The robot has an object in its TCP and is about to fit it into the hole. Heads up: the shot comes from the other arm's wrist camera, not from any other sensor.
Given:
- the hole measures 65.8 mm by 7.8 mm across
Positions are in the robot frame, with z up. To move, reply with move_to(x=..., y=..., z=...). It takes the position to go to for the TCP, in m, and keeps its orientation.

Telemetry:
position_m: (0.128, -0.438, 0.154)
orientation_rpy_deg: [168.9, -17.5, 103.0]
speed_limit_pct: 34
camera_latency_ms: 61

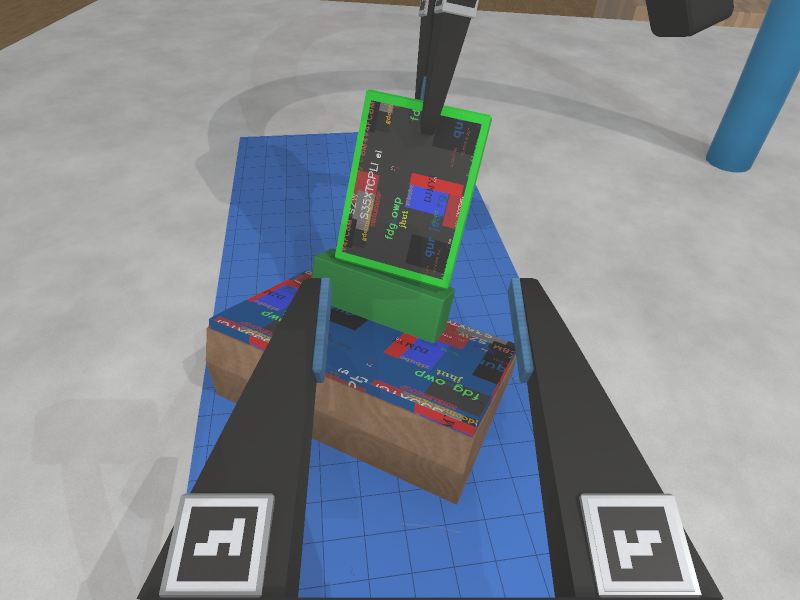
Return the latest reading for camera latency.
61 ms
